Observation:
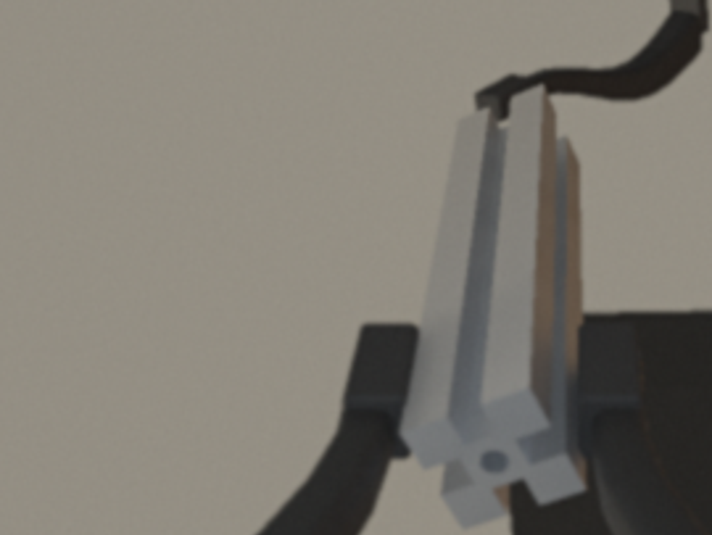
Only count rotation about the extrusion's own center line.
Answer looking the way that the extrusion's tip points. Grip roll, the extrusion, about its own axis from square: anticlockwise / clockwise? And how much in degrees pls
anticlockwise, 23 degrees

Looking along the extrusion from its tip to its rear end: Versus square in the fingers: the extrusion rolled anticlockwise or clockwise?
clockwise

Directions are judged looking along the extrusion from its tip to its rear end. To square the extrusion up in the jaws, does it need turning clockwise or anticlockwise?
anticlockwise

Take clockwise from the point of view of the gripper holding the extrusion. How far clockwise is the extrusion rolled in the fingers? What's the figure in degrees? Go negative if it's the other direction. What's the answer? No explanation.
-23
